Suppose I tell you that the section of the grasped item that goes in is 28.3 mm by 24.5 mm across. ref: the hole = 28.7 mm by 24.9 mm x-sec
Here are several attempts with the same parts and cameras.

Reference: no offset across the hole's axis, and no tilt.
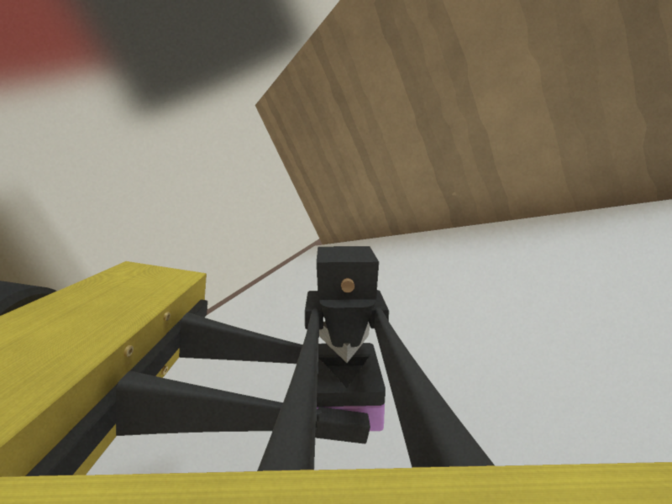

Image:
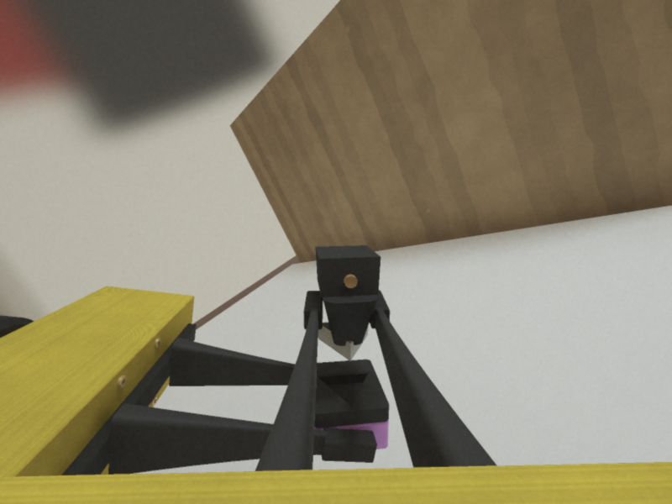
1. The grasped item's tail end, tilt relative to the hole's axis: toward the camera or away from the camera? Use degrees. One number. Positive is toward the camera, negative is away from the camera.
0
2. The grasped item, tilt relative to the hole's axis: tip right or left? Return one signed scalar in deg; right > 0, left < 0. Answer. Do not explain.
0
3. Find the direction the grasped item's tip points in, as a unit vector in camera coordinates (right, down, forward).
[0.01, 0.98, 0.18]
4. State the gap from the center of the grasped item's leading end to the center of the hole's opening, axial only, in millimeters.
22.2 mm

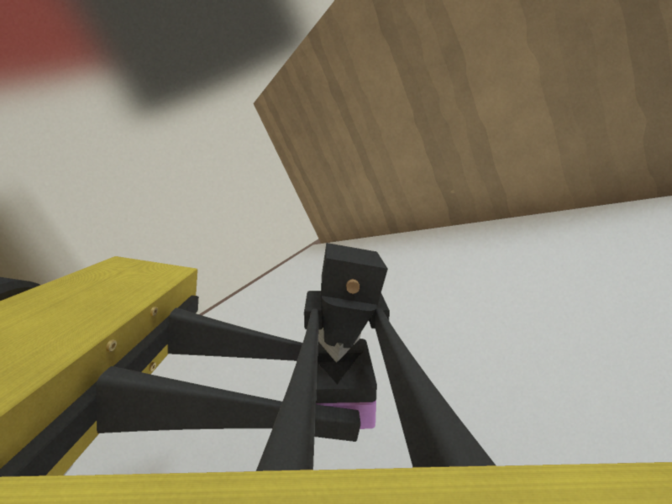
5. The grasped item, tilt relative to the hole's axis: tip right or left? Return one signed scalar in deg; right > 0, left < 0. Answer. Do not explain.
-11
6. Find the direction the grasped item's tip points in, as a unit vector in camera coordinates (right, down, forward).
[-0.18, 0.95, 0.24]
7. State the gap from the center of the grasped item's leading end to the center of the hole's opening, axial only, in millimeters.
7.5 mm

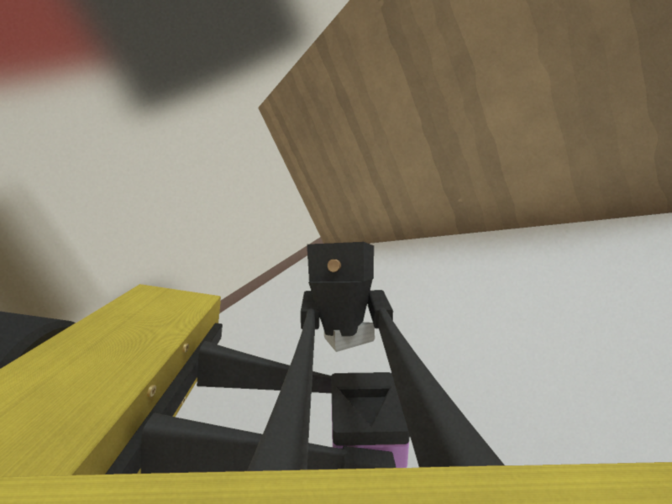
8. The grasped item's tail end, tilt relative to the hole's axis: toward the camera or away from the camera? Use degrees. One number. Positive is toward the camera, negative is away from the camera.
-18
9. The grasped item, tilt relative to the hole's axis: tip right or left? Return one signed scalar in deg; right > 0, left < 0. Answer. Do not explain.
3
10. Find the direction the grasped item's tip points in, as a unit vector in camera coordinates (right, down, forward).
[0.02, 1.00, -0.07]
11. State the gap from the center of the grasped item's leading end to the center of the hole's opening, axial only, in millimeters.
33.3 mm

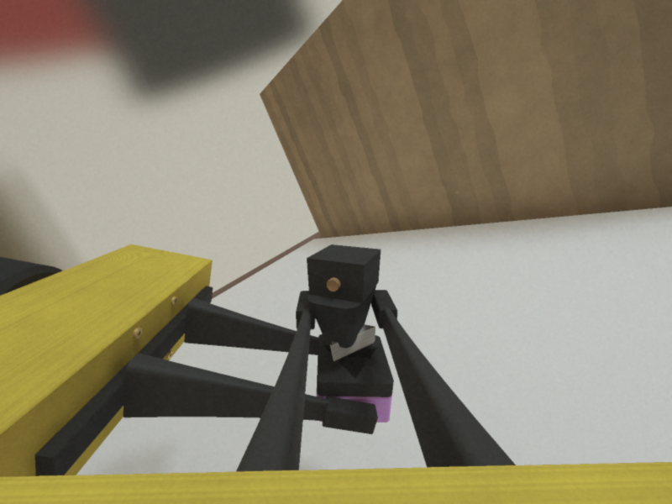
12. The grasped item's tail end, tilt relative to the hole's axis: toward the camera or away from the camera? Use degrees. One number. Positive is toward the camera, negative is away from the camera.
-1
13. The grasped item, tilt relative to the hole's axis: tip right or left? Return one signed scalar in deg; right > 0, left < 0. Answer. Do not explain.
3
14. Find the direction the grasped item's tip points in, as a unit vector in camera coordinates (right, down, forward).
[0.00, 0.97, 0.24]
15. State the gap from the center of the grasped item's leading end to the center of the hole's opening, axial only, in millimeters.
7.2 mm

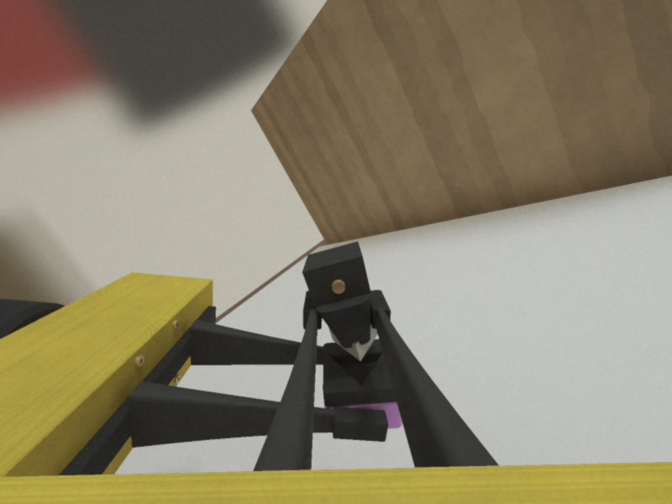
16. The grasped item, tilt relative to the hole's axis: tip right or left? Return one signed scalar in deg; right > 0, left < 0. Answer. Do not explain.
12
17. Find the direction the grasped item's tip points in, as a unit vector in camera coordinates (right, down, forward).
[0.27, 0.94, 0.23]
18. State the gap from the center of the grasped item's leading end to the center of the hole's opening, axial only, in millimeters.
9.9 mm

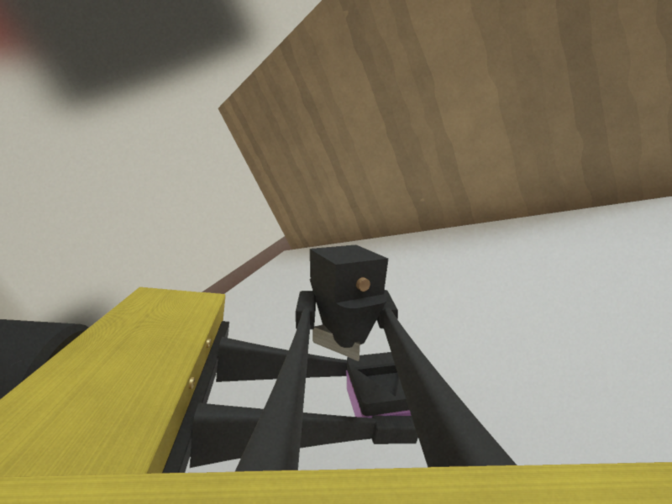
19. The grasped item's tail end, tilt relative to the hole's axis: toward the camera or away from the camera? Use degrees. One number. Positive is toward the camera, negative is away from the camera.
-1
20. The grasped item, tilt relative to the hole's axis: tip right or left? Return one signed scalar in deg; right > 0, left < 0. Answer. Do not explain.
-2
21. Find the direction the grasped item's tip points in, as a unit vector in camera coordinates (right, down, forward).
[-0.04, 0.97, 0.23]
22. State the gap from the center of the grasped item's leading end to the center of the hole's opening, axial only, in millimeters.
28.2 mm

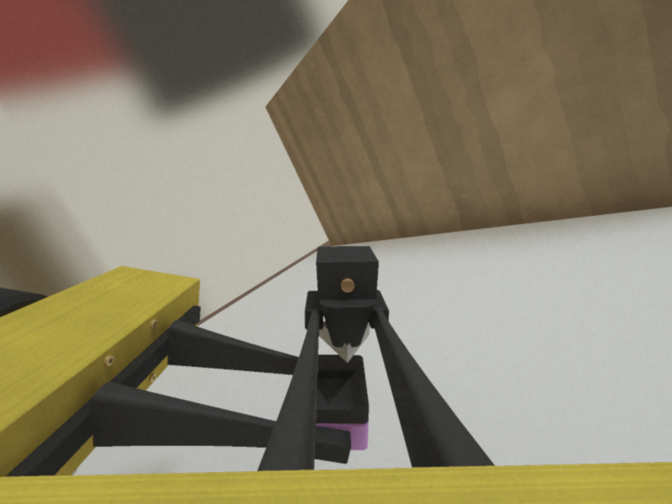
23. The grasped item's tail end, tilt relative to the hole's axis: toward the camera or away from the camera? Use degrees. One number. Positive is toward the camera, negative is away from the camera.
0
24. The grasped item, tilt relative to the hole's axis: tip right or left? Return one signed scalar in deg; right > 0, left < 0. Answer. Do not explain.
0
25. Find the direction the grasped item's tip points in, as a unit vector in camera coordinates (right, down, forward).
[0.01, 0.97, 0.24]
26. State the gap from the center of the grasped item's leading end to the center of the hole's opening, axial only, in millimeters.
15.9 mm
